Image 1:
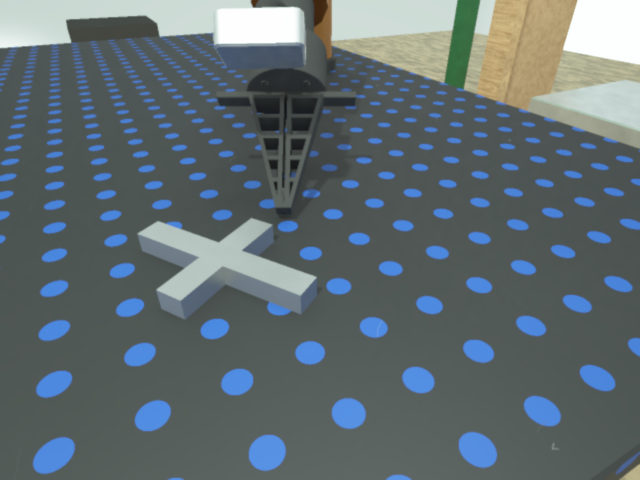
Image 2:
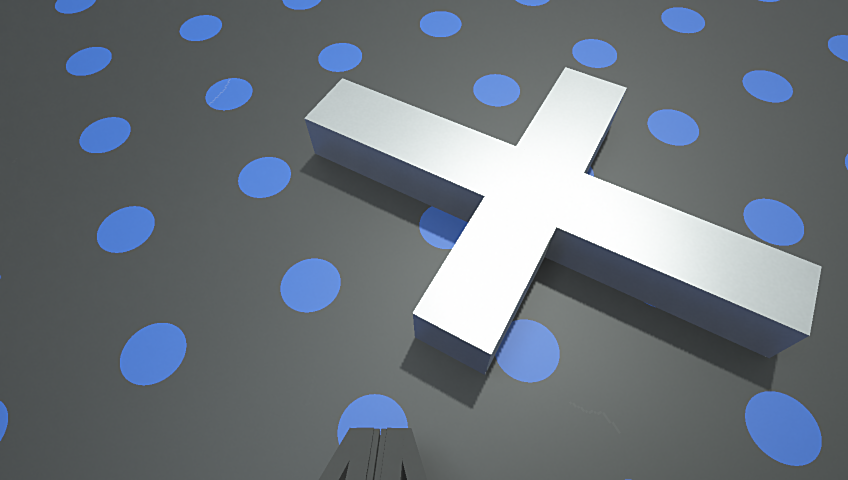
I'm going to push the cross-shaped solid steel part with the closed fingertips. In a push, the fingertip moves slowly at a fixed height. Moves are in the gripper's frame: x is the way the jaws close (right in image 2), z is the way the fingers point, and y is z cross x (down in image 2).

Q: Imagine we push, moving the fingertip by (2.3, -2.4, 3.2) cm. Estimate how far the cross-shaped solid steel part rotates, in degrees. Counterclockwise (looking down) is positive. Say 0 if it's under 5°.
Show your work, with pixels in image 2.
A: The push goes from (381, 456) to (489, 273).
In image 2, it goes mostly up.
The center of mass is at (530, 201). Projected to the push's height, it's at (531, 196).
The push's line passes through the center of mass.
Pushing up, through the center of mass, slides it with almost no turn.
Answer: 0

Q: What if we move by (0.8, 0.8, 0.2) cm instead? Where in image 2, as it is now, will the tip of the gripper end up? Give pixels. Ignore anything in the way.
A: (423, 477)
